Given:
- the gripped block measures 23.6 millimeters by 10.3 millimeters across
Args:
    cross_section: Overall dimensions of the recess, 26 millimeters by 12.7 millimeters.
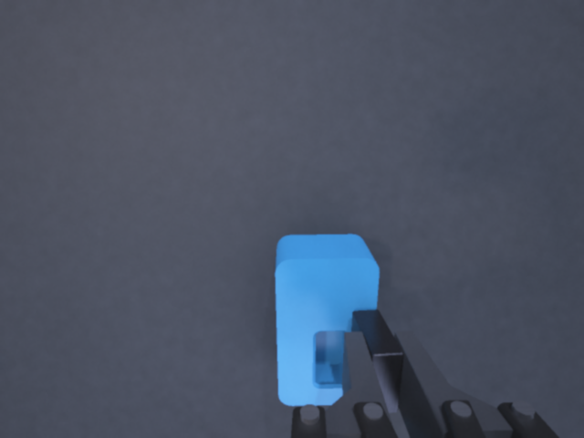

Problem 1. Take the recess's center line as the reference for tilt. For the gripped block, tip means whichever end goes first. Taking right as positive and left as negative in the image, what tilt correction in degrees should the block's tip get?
3.5°
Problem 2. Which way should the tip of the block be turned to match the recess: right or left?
Right
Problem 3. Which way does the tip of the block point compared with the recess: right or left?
Left
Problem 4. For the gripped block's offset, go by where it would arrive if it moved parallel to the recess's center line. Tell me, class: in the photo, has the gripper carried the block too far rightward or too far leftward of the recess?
It has carried it too far rightward.
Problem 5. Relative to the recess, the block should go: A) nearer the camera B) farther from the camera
B
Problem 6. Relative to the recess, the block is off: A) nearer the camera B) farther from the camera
A
